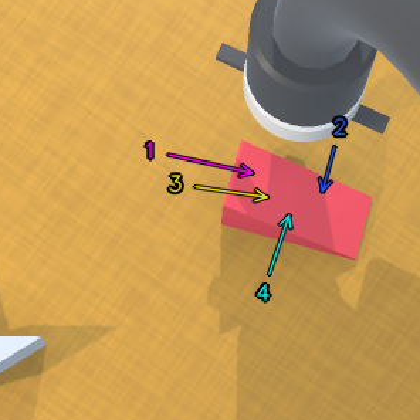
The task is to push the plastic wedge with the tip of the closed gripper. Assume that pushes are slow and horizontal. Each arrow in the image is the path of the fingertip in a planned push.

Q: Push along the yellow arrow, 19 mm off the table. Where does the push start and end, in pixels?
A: From (195, 186) to (266, 197)

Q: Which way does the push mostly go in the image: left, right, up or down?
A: right

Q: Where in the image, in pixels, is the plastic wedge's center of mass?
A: (278, 199)

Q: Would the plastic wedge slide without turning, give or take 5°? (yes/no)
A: yes
